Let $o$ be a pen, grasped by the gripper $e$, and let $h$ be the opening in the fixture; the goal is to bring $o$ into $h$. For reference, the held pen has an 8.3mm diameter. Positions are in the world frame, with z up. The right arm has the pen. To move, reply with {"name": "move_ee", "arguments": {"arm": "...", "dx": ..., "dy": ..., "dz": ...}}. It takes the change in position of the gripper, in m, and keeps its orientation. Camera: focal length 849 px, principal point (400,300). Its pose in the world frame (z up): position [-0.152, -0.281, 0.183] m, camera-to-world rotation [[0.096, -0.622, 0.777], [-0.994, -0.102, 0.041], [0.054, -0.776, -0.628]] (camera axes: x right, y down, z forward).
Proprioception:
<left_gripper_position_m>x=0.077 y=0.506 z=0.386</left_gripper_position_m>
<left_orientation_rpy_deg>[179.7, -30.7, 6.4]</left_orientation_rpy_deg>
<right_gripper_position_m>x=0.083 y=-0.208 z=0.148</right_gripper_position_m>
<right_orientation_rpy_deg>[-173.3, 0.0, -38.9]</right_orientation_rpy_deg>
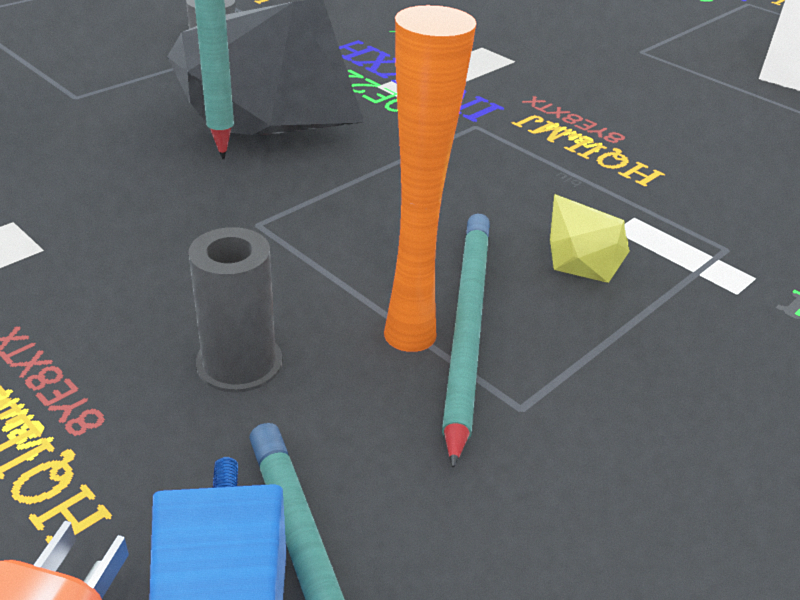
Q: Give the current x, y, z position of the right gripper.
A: x=0.083 y=-0.208 z=0.148
